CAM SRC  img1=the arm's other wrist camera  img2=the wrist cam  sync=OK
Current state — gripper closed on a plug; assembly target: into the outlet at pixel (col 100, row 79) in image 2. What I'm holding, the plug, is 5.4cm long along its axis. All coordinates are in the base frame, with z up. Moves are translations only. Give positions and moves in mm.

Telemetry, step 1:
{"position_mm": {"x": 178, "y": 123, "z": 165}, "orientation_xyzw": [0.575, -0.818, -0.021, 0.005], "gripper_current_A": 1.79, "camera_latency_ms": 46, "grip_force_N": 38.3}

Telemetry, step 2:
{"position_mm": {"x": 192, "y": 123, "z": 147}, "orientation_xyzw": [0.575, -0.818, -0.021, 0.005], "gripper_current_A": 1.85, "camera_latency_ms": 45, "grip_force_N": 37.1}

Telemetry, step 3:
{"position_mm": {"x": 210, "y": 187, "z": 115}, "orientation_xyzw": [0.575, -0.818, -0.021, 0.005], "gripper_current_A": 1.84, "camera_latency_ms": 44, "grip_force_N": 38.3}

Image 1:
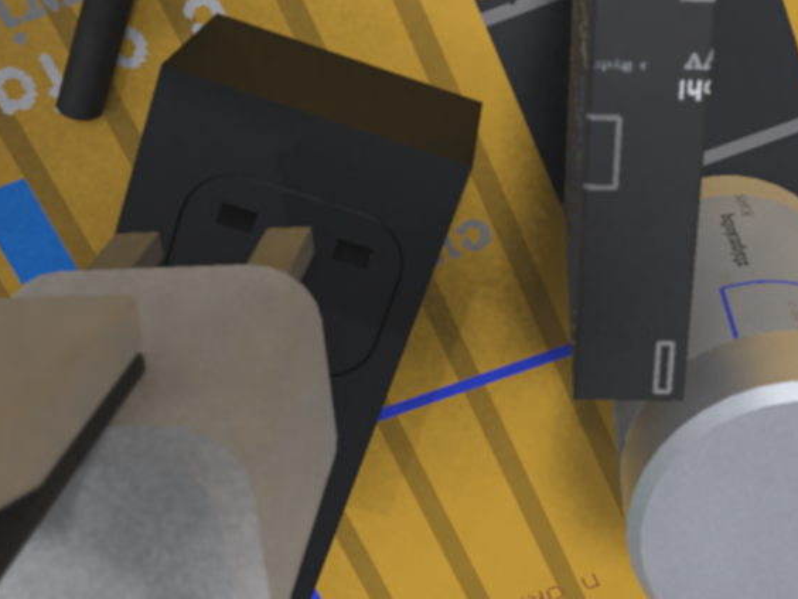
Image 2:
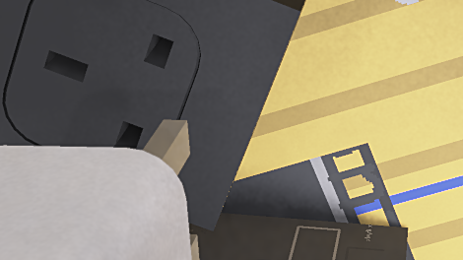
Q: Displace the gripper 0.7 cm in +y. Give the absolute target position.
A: {"x": 210, "y": 194, "z": 115}
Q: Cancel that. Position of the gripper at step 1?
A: {"x": 178, "y": 123, "z": 165}
